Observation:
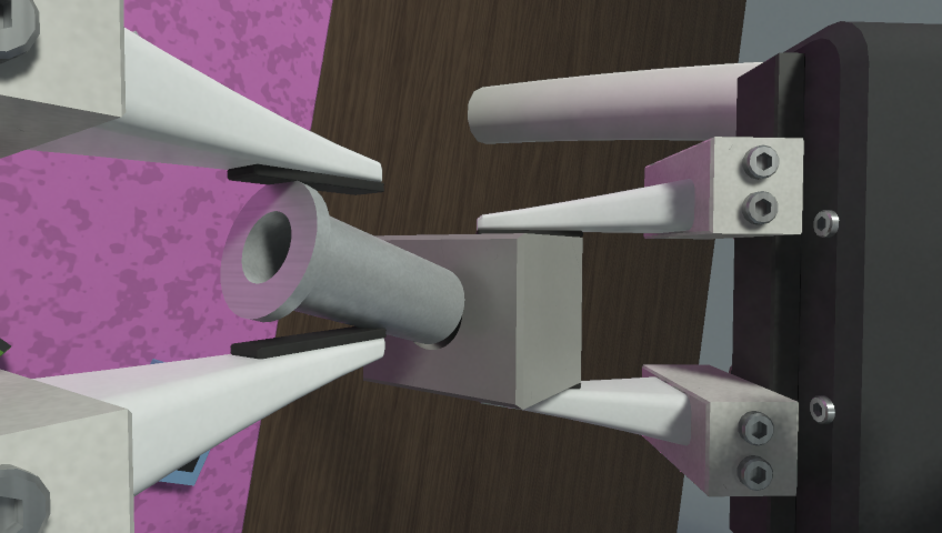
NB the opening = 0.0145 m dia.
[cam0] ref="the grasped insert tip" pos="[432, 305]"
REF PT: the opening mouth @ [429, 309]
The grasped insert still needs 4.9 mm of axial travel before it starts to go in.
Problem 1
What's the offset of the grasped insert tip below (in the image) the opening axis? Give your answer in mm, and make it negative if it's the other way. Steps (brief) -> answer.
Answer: Leading end at [432, 305], opening at [429, 309]
Gap along the axis ≈ 4.9 mm
Pushed straight in, it lands at [449, 303]
Its miss has a component of 4.1 px toward the top of the picture
Scale that way ≈ 5.59 px/mm
Offset = 4.1 / 5.59 = 0.7 mm
So: -0.7
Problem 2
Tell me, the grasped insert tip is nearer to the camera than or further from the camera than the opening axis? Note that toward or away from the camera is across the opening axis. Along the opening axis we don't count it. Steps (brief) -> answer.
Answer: Leading end at [432, 305], opening at [429, 309]
Gap along the axis ≈ 4.9 mm
Pushed straight in, it lands at [449, 303]
Its miss has a component of 20.3 px nearer to the camera
Scale that way ≈ 4.44 px/mm
Offset = 20.3 / 4.44 = 4.6 mm
So: Nearer
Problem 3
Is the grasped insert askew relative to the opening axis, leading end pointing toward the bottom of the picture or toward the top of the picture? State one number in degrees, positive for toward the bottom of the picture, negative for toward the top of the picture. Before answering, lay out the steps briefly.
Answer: Leading end at [432, 305]
30 mm back along its center line: [289, 255]
If it were straight, that would be at [284, 322]
The difference has a component of 66.6 px toward the top of the picture
At about 7.93 px/mm, that's 66.6 / 7.93 = 8.4 mm
Its back end leans asin(8.4 / 30) = 16° that way, so its leading end points toward the bottom of the picture
So: 16
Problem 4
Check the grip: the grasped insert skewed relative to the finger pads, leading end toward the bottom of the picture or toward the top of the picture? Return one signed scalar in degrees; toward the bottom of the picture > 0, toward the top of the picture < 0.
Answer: 17
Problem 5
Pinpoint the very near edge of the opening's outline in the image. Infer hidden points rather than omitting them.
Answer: [461, 305]
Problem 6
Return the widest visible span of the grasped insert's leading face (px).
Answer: 78
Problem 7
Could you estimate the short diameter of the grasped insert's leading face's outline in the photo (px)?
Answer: 60
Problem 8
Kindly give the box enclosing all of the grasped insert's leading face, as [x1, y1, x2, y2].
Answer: [402, 268, 464, 344]
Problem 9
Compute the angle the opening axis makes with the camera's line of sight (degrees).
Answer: 38
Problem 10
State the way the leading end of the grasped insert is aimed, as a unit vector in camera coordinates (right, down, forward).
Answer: [0.55, 0.27, 0.79]
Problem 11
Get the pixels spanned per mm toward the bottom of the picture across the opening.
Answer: 5.5
